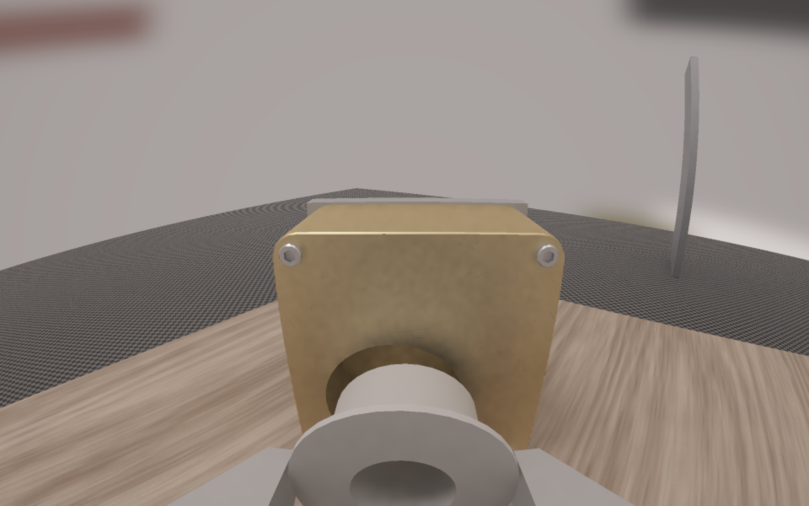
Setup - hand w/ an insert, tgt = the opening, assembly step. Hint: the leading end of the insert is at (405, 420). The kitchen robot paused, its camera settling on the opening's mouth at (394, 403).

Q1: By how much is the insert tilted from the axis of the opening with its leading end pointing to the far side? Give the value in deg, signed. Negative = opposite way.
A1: 0
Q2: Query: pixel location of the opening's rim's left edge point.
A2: (325, 398)
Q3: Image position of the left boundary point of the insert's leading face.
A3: (336, 415)
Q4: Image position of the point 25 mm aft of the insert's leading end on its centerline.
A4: (402, 491)
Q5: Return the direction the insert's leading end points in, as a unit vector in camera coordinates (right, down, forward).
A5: [0.02, -0.30, 0.95]
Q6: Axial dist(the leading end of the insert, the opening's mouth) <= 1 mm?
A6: No
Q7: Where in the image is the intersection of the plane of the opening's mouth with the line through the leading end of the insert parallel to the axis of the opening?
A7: (406, 404)
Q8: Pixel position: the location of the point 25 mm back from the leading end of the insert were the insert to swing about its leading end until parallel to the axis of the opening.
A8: (404, 491)
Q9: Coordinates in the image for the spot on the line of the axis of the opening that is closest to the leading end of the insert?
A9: (393, 419)
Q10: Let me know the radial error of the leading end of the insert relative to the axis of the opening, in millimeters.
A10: 3.5 mm
